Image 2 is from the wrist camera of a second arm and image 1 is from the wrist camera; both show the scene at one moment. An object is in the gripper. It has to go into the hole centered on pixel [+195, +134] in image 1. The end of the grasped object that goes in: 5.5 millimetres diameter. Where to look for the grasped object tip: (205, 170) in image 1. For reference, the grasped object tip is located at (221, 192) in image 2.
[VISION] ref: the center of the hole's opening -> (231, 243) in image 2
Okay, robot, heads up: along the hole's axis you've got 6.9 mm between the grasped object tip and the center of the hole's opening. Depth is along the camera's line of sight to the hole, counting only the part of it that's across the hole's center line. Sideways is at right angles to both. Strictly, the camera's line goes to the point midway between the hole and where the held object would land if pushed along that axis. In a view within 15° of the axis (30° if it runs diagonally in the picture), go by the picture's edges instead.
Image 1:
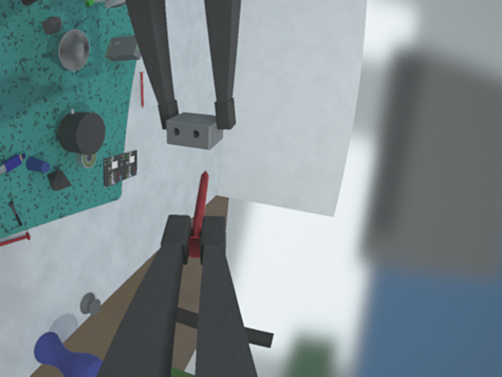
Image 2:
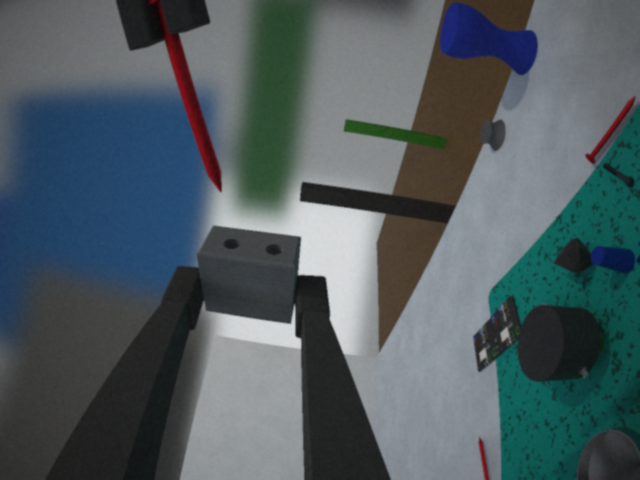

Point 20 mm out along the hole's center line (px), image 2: (229, 192)
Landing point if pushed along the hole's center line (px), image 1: (209, 166)
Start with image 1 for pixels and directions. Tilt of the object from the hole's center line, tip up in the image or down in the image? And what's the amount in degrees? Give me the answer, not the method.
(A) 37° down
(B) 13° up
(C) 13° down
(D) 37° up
B
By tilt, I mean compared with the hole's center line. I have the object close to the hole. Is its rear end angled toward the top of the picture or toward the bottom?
Bottom
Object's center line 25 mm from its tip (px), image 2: (200, 131)
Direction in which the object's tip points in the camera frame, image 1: [-0.07, -0.49, 0.87]
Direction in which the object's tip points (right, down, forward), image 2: [0.19, 0.82, 0.54]
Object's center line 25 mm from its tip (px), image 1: (202, 189)
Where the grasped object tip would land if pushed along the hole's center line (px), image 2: (222, 207)
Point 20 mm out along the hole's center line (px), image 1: (182, 143)
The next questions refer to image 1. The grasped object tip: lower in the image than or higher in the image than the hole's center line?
Lower
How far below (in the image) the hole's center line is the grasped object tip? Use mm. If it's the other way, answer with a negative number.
+23.0
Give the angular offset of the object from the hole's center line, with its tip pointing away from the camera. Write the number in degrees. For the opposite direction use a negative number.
+11
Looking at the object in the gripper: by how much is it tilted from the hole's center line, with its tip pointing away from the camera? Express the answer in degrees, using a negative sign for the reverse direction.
+11
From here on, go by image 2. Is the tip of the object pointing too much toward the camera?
Yes
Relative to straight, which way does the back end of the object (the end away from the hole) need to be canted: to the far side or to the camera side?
Camera side
